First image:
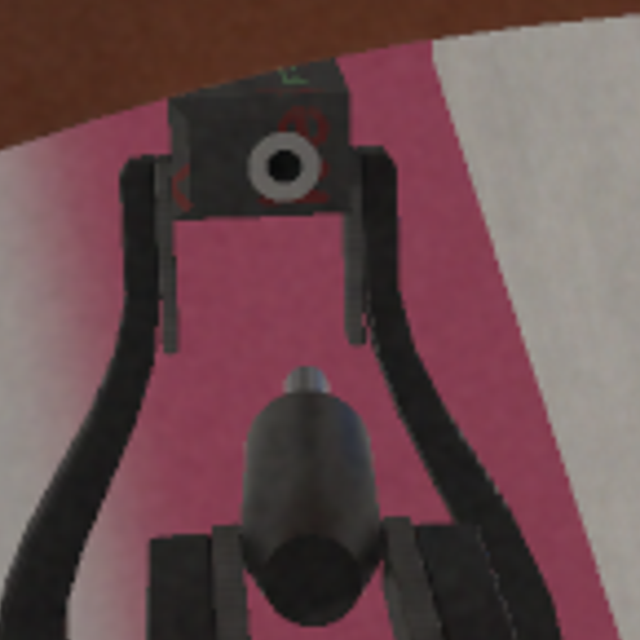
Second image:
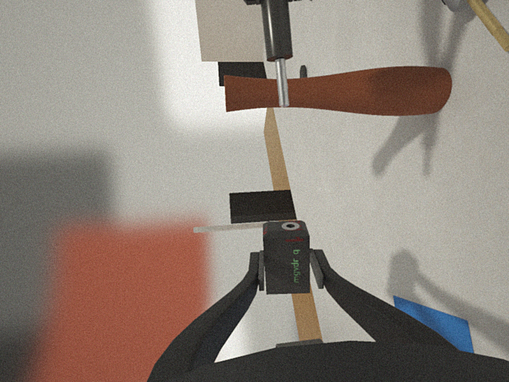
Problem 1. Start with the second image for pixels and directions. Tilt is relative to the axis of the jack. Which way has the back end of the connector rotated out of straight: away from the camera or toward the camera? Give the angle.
Away from the camera, 5°

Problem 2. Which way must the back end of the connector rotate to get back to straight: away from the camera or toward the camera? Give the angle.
Toward the camera, 5°

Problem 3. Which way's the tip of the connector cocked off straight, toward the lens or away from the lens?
Toward

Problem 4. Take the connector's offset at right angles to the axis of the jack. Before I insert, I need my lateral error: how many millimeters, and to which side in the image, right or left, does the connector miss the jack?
1.1 mm, left

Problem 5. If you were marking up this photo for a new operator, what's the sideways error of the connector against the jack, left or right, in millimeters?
Left, 1.1 mm

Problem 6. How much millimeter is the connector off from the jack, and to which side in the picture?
1.1 mm to the left

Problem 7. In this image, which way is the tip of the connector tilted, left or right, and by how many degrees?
Right, 4 degrees

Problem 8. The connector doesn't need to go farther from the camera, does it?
Yes, it does.

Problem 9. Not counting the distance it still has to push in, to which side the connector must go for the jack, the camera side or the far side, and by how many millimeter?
To the far side, 5.6 mm.
